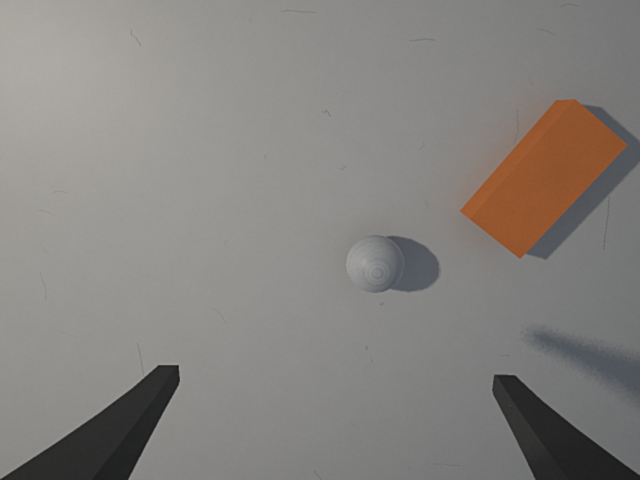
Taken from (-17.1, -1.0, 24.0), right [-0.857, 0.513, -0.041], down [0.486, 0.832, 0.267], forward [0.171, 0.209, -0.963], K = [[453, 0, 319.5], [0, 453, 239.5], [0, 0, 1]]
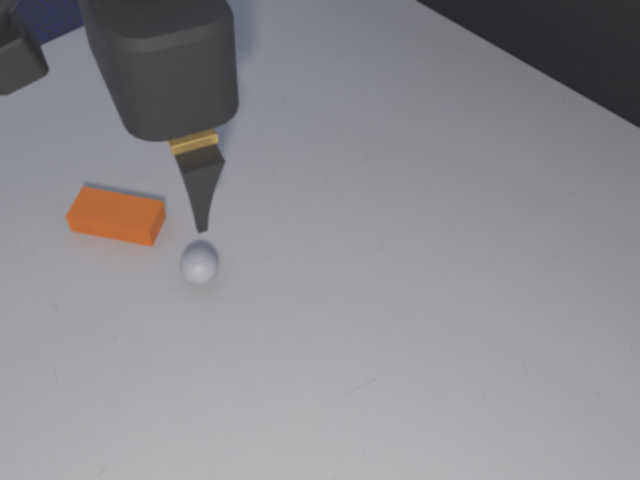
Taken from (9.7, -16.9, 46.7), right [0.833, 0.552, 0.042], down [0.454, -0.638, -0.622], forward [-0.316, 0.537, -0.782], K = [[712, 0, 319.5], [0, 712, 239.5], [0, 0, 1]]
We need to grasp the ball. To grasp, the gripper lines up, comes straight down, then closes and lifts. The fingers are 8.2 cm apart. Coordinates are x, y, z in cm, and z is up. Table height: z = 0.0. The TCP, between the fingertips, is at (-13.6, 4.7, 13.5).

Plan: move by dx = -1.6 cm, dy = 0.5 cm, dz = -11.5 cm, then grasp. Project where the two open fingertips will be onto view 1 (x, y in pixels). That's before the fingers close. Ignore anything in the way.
(288, 242) and (452, 245)

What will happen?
It slips out as the fingers close.

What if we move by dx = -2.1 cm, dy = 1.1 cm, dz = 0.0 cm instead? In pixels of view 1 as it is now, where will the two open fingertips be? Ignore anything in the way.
(266, 369) and (585, 379)

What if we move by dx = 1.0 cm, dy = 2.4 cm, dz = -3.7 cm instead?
(232, 379) and (463, 386)

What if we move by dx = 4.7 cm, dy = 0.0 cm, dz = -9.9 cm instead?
(170, 304) and (336, 308)

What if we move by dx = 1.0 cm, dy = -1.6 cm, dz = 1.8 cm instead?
(74, 383) and (445, 395)

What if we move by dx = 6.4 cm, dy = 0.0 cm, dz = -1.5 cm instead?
(34, 434) and (289, 443)

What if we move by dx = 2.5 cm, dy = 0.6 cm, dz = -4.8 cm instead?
(178, 343) and (395, 349)
